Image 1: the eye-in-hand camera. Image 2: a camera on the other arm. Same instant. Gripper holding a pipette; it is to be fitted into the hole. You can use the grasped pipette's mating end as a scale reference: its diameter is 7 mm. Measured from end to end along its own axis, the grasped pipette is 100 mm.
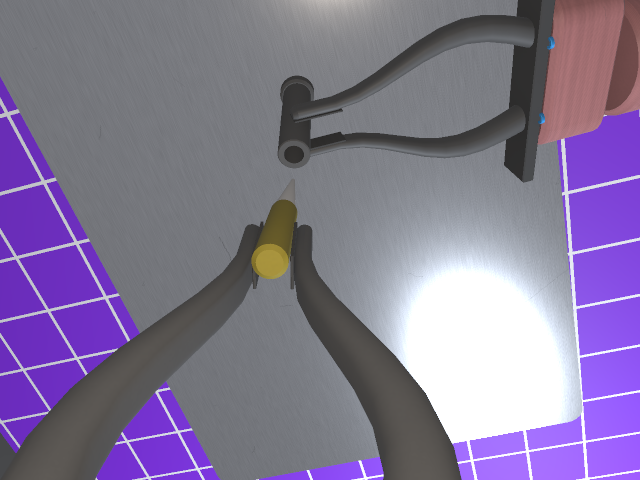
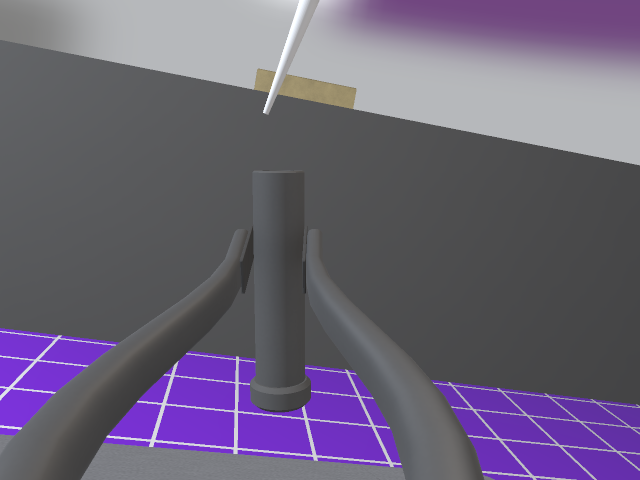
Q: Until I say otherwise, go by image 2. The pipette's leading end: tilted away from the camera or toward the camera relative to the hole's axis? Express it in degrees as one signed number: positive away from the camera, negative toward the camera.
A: +4

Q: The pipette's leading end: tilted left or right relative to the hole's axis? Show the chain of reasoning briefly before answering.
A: Leading end at (265, 113)
20 mm back along its center line: (296, 35)
If it were straight, that would be at (264, 29)
The difference has a component of 31.4 px right
At about 4.16 px/mm, that's 31.4 / 4.16 = 7.5 mm
Its tail end leans asin(7.5 / 20) = 22° that way, so its leading end points left
Answer: left

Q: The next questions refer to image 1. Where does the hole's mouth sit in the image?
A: (293, 154)

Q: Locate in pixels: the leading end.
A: (293, 180)

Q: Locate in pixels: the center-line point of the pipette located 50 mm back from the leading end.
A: (284, 209)

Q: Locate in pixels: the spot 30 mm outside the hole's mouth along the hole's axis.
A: (291, 197)

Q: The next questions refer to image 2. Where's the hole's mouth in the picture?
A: (278, 170)

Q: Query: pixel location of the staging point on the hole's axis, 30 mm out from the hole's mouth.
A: (277, 45)

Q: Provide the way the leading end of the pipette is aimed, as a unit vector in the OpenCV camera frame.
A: [-0.38, 0.91, 0.17]

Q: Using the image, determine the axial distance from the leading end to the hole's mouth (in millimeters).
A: 13.9 mm

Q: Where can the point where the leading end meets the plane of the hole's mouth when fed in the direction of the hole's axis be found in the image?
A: (266, 170)

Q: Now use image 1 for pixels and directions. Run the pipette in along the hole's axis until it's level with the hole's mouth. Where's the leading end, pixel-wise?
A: (294, 161)
